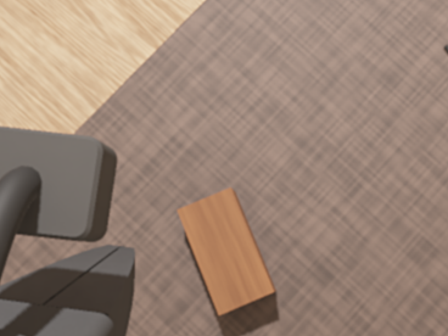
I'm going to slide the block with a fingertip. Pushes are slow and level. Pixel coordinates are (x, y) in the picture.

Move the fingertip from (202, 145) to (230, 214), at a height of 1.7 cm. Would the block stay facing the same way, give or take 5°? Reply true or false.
false
